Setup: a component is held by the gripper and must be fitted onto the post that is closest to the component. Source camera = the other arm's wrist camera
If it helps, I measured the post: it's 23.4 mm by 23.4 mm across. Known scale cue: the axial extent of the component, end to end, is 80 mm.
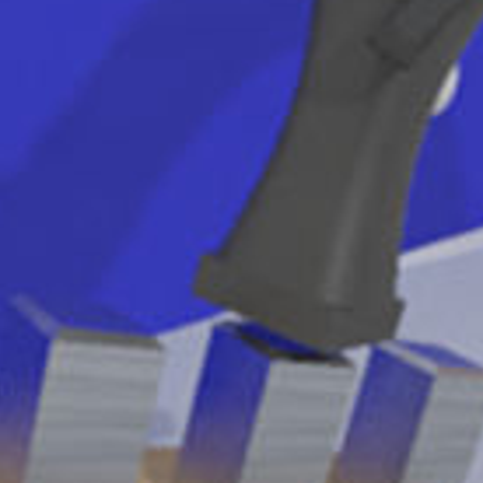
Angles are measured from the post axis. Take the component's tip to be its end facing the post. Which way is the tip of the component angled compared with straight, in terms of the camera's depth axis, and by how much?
Away from the camera, 2°
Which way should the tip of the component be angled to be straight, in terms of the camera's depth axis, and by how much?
Toward the camera, 2°
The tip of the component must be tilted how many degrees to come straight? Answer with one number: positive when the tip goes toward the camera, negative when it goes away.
+2°
